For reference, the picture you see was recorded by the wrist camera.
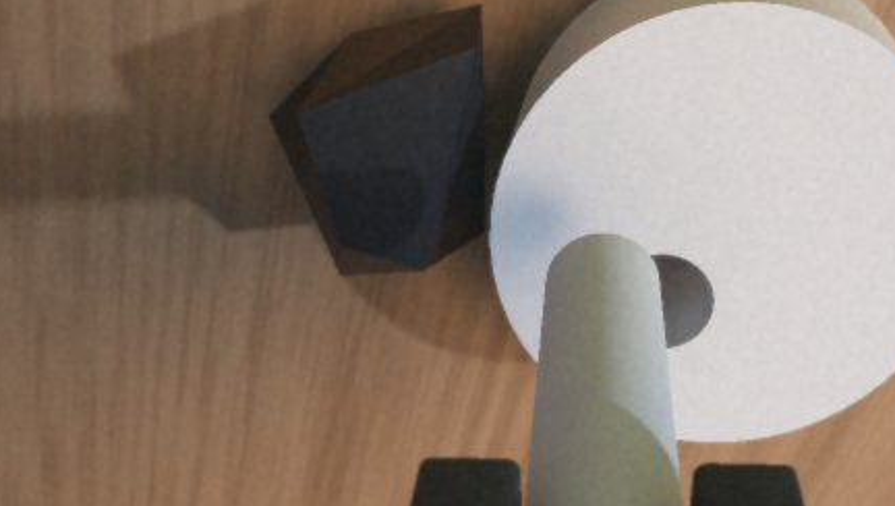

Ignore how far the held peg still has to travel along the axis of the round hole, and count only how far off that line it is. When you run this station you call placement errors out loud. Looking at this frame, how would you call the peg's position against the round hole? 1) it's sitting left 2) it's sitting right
1

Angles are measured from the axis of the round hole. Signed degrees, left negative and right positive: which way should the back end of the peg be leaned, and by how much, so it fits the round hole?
-2.6°

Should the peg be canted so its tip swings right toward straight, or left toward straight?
Right

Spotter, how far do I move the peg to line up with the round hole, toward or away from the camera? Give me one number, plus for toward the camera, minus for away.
-19.8 mm

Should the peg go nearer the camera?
No
